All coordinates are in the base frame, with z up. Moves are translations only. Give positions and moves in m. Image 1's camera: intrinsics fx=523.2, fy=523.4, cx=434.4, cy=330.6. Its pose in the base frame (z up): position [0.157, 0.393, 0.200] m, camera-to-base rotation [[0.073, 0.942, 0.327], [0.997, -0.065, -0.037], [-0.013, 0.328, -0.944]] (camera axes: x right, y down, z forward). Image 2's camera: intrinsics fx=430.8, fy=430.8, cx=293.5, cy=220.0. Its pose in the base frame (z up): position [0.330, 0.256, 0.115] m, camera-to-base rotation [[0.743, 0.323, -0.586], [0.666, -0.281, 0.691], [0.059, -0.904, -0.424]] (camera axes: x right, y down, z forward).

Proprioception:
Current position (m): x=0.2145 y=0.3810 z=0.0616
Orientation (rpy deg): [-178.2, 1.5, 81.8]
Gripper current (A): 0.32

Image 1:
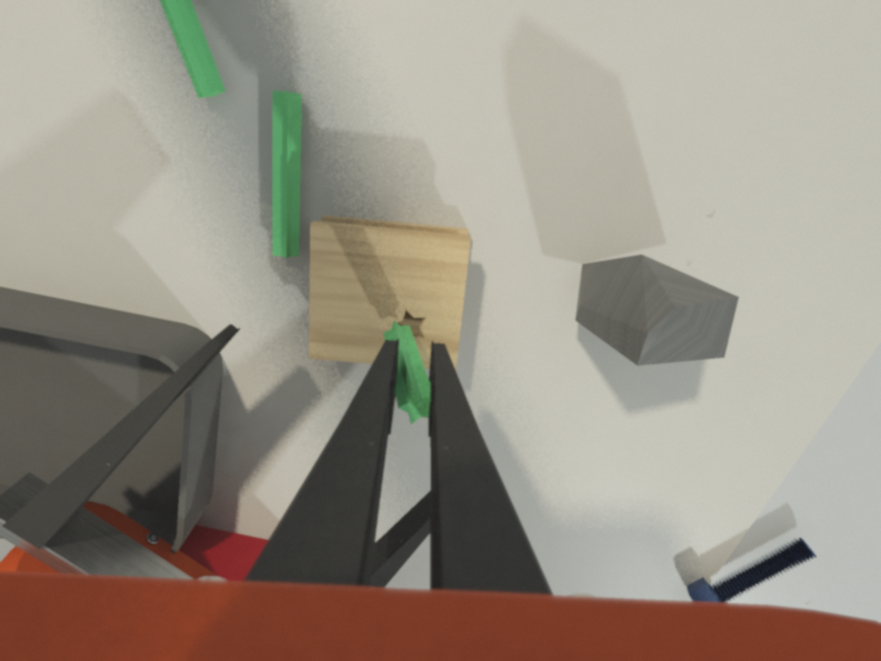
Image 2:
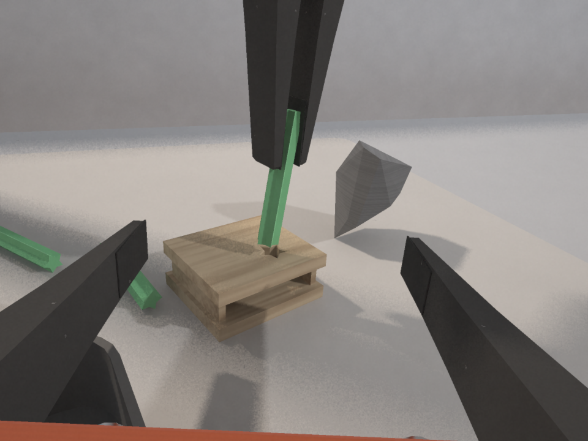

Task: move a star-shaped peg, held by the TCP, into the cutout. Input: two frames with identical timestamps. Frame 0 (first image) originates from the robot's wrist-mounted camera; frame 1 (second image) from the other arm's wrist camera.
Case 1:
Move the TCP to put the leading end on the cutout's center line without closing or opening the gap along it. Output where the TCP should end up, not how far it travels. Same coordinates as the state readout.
x=0.2142 y=0.3851 z=0.0616
